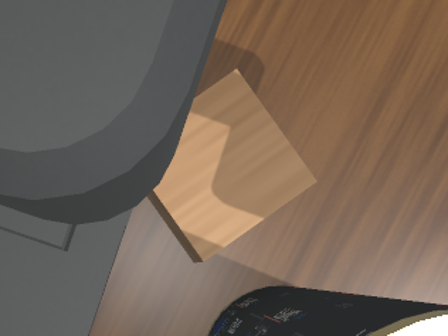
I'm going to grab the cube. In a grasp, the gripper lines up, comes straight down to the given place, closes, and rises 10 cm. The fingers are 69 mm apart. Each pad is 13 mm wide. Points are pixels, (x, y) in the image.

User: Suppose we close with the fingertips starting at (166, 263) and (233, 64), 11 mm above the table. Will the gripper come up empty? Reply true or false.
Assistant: false
